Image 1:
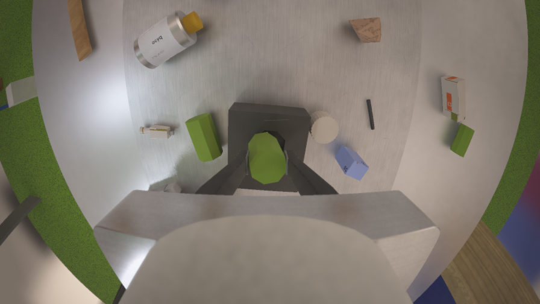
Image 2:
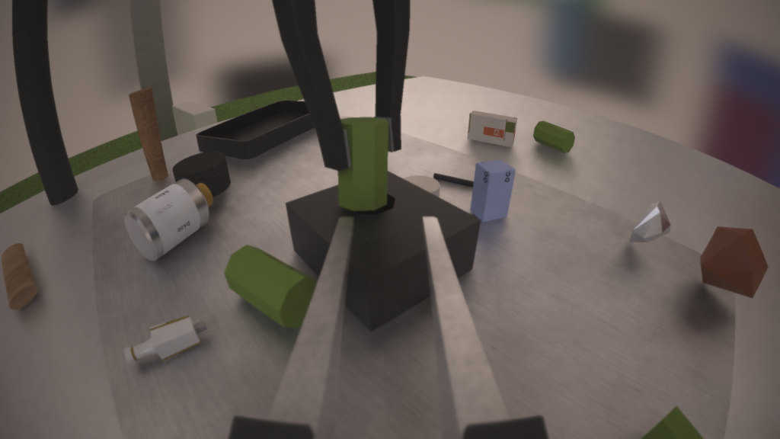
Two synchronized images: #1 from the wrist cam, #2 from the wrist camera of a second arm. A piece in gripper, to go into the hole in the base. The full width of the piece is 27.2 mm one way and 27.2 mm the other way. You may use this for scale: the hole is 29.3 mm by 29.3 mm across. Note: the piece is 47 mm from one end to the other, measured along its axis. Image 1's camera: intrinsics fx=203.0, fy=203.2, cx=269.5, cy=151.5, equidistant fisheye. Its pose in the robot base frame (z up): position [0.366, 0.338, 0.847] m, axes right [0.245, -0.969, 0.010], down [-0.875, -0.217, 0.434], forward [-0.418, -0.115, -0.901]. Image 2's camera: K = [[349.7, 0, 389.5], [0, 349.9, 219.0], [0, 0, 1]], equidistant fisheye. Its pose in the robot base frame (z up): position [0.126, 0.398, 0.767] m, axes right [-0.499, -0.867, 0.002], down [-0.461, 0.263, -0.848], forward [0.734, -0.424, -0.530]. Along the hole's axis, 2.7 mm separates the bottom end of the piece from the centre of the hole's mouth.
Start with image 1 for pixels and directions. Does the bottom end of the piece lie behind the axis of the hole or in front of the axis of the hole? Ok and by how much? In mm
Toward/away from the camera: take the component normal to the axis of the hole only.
behind, 1 mm
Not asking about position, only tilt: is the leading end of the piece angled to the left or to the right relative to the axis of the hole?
left
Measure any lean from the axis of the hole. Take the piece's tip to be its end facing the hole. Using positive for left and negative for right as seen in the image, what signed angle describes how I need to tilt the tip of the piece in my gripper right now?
-6°
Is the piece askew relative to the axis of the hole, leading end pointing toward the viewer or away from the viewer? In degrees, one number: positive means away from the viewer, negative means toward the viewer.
+5
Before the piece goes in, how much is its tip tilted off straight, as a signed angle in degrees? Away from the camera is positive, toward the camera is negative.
+5°
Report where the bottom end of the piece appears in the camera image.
(263, 146)
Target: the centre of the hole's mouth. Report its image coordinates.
(269, 144)
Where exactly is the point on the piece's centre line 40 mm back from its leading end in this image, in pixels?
(267, 163)
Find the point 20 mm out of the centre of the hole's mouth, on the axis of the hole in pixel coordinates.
(269, 154)
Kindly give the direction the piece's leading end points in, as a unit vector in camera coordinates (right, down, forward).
[-0.11, -0.36, 0.93]
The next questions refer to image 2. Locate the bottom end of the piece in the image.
(362, 201)
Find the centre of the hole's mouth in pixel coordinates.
(369, 201)
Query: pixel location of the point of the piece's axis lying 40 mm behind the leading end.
(362, 133)
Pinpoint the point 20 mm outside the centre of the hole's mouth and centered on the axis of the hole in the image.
(369, 170)
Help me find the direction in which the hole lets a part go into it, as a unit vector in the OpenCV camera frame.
[0.00, 0.85, 0.53]
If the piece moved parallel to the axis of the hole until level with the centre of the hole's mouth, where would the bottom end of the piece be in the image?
(362, 205)
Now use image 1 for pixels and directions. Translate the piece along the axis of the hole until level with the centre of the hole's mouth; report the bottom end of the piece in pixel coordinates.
(263, 145)
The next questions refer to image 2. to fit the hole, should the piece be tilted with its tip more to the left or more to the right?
right
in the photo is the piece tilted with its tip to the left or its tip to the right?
left
